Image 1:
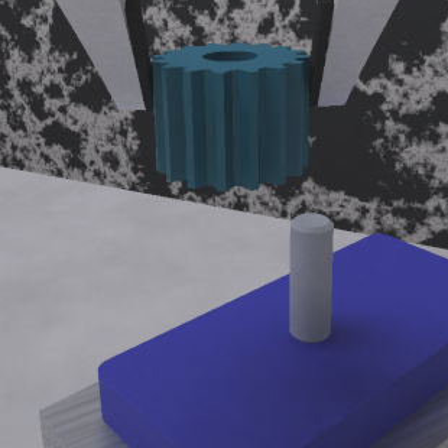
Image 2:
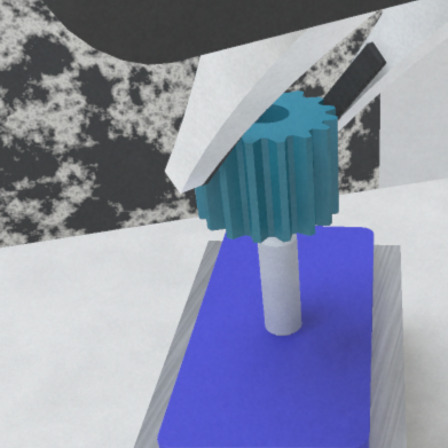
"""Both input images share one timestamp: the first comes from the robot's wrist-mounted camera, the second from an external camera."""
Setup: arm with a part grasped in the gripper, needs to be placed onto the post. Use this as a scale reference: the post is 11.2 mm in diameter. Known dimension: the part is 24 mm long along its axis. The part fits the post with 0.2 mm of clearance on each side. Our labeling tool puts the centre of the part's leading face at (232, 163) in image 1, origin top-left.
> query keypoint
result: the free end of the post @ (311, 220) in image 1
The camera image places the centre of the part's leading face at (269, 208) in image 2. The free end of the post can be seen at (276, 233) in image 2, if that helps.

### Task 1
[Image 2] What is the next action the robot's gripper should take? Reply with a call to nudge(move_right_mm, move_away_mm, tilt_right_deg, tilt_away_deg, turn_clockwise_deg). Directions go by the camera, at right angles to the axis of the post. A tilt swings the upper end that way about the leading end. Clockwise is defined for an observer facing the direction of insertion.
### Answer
nudge(1.3, 29.5, 0, 0, 0)

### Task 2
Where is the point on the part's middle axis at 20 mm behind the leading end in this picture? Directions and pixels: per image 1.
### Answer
(230, 73)

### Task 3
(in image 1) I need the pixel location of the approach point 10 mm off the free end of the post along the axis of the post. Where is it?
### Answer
(312, 184)

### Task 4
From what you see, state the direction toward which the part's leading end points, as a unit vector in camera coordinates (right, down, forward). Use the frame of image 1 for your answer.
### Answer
[0.02, 0.96, 0.29]

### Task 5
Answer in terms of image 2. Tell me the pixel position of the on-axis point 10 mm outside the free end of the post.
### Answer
(274, 202)

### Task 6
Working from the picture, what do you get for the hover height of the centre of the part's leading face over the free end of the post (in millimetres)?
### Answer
23.8 mm

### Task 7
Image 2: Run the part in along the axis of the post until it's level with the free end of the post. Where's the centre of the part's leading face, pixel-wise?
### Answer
(276, 290)

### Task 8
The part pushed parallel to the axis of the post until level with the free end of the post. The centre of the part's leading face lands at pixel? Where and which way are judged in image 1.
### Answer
(234, 260)

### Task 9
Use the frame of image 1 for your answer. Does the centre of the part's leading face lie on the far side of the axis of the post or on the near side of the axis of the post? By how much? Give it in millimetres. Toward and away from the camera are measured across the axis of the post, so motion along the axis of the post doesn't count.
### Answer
near side, 22.7 mm

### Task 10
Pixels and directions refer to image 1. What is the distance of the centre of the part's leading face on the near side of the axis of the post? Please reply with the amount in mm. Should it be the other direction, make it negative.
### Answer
+22.7
